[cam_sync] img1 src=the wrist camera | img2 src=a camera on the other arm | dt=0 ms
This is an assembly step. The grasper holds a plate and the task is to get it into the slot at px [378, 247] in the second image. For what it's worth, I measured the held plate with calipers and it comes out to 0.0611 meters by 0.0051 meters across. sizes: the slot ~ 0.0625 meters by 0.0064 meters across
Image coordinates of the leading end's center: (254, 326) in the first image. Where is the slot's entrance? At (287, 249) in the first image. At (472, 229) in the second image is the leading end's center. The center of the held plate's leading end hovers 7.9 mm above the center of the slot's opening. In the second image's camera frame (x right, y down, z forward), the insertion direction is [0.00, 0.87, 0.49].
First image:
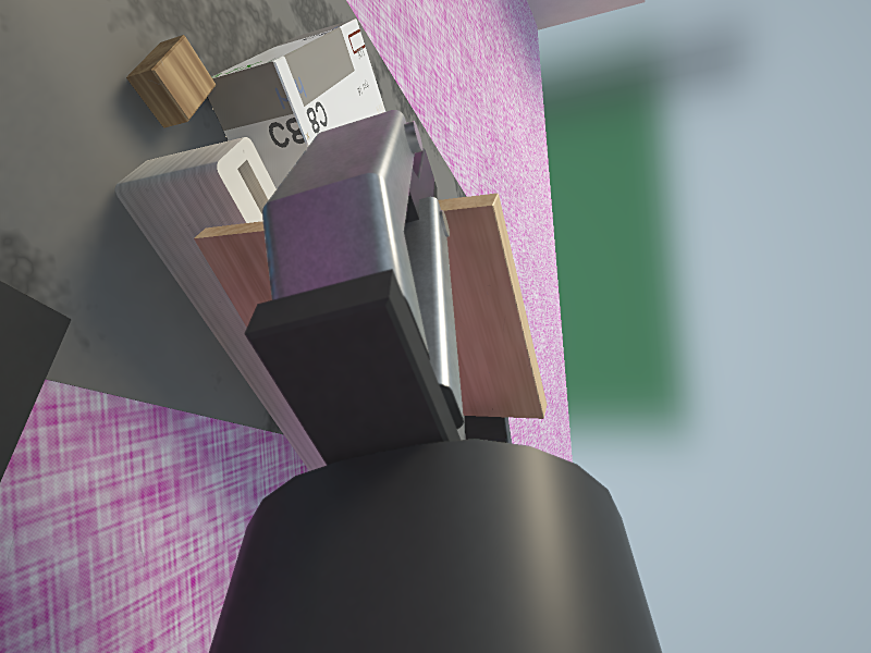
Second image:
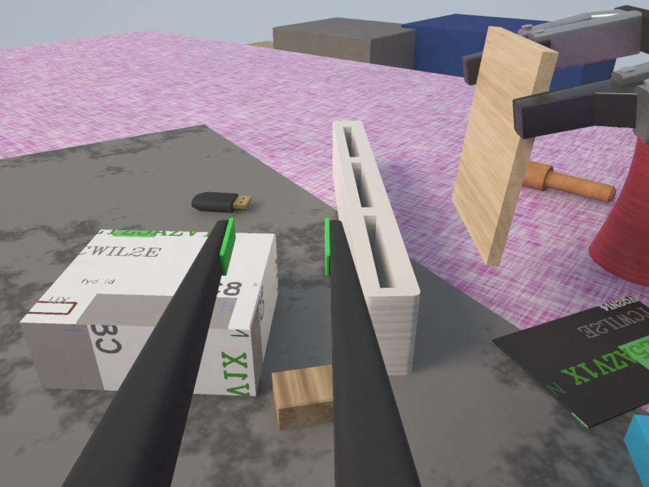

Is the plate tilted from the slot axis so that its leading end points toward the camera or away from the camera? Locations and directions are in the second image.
toward

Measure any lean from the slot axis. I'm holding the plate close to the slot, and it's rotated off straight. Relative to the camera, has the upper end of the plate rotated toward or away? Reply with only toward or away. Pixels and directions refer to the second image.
away

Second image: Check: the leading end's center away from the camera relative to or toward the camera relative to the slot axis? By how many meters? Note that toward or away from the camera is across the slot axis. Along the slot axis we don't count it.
away, 0.010 m

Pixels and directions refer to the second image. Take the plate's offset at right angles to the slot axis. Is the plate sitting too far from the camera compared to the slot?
Yes

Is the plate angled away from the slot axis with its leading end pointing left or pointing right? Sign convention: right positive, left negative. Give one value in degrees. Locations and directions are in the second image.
-4

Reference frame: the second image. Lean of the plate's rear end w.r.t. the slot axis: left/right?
right

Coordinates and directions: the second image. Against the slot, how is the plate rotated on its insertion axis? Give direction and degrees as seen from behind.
Clockwise 2°

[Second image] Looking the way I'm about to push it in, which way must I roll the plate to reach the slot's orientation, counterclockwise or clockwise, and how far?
Counterclockwise, 2°.
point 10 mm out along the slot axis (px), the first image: (312, 245)
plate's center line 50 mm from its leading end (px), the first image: (413, 322)
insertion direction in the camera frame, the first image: [-0.93, 0.08, 0.35]
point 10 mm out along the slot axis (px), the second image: (379, 227)
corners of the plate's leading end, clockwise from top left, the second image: (451, 199), (461, 200), (499, 266), (486, 266)
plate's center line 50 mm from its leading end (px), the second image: (500, 114)
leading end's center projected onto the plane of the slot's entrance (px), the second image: (470, 245)
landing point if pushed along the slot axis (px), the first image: (231, 329)

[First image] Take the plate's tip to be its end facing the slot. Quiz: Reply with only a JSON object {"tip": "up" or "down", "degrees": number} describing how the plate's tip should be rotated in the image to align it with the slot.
{"tip": "down", "degrees": 3}
